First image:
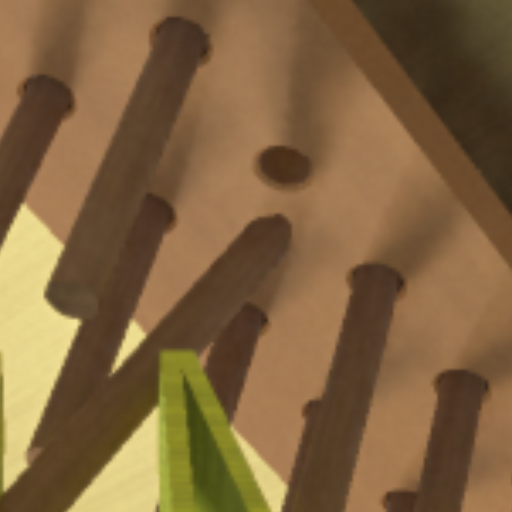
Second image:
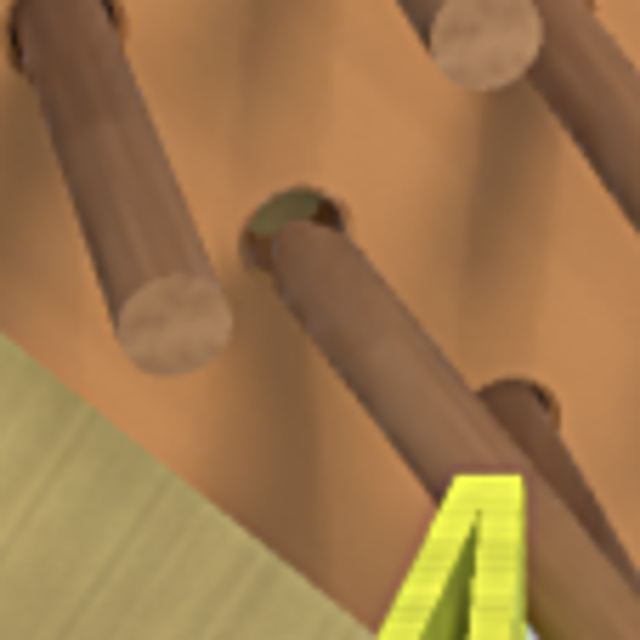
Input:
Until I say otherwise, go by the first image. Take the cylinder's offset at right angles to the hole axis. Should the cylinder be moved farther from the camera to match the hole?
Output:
No
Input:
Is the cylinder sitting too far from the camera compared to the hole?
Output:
Yes
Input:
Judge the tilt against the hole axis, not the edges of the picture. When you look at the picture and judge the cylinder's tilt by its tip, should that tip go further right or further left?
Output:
The tip should go further left.
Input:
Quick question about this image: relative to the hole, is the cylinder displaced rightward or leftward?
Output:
It's displaced rightward.
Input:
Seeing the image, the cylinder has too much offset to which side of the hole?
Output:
The right
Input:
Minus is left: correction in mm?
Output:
-1.3 mm
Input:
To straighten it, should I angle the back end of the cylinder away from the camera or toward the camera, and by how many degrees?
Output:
Away from the camera, 10 degrees
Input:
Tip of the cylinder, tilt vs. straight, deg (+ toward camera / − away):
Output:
-10°
